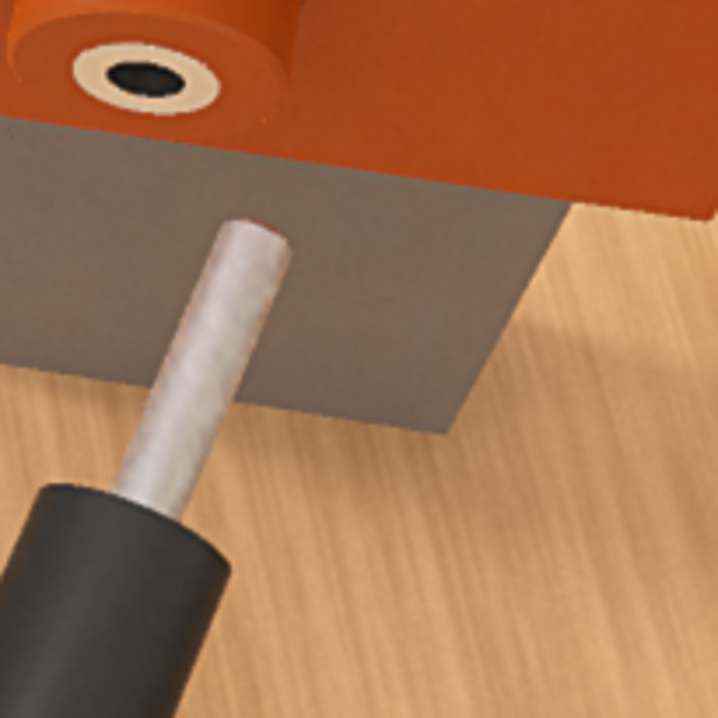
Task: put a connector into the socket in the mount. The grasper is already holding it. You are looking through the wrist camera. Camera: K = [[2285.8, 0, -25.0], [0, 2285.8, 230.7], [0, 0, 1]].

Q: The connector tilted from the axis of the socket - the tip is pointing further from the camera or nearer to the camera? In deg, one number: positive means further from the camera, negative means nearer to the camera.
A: 1

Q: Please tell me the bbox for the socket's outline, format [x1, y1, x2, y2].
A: [106, 59, 185, 97]

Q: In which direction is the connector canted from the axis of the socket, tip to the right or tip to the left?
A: right

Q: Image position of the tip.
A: (260, 232)

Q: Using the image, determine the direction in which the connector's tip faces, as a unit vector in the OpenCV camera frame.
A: [0.40, -0.84, 0.36]

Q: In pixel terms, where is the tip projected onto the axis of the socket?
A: (121, 221)

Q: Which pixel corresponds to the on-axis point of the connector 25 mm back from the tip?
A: (80, 660)

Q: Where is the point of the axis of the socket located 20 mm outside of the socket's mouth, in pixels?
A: (89, 418)

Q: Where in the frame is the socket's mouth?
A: (145, 79)

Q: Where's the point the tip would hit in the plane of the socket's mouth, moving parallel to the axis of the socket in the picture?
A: (280, 86)

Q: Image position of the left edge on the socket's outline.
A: (105, 73)

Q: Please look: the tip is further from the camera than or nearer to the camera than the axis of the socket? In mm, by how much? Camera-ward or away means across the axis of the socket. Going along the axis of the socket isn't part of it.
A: nearer, 1 mm
